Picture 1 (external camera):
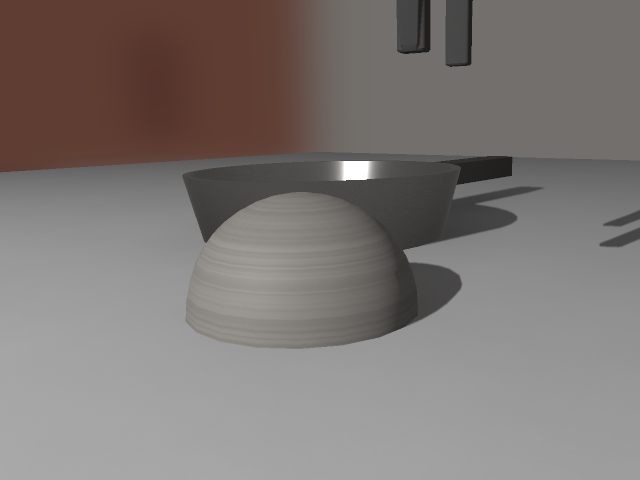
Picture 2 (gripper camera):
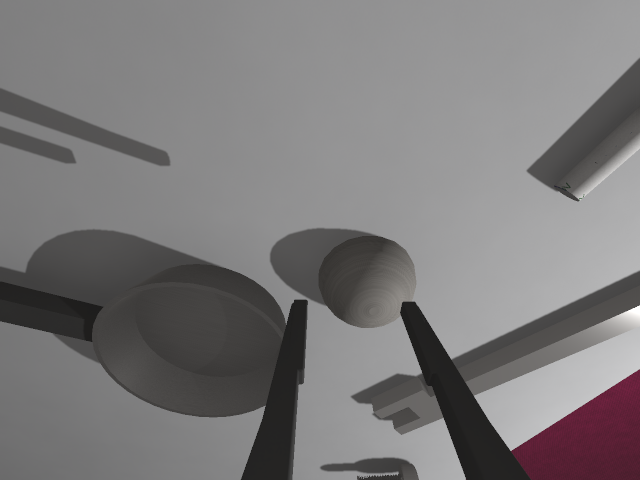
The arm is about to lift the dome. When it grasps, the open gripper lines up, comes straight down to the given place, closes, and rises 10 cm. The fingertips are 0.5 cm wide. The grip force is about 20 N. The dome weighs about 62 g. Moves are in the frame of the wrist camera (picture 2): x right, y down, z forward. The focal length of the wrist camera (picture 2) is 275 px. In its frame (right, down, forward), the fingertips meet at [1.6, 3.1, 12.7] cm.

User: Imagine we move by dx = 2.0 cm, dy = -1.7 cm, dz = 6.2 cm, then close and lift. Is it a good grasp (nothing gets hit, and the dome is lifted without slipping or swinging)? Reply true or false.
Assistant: false
